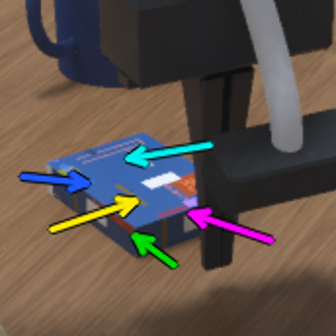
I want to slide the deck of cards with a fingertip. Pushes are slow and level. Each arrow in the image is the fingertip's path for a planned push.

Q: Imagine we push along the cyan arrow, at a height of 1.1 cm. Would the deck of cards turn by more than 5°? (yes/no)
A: yes
